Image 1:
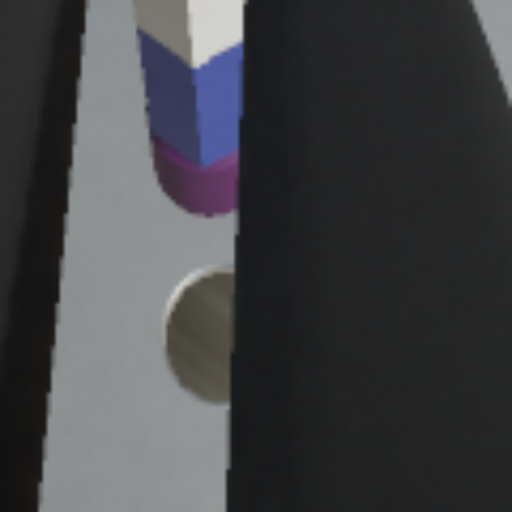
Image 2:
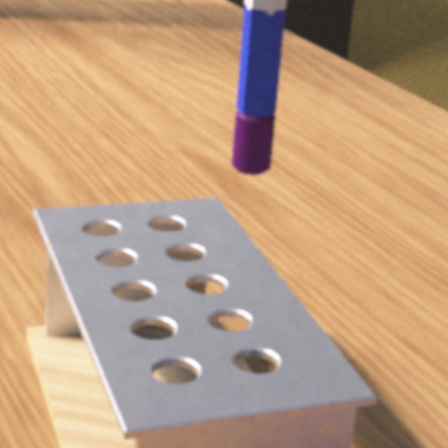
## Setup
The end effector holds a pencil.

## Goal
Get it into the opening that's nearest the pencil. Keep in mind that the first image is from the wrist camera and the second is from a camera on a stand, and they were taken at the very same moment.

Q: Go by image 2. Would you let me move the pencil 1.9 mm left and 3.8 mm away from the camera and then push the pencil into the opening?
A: Yes. It's already straight, so go ahead.
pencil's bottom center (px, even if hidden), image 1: (211, 156)
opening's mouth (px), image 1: (223, 332)
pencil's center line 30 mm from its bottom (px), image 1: (201, 28)
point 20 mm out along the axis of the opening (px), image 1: (218, 280)
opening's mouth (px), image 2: (229, 319)
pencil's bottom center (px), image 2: (250, 169)
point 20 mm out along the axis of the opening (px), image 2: (236, 243)
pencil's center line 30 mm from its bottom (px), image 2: (262, 38)
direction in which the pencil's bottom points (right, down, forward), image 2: [-0.09, 0.93, 0.35]
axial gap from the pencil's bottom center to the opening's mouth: 40.0 mm
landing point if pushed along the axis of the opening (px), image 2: (236, 328)
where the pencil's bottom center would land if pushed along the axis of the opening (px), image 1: (223, 277)
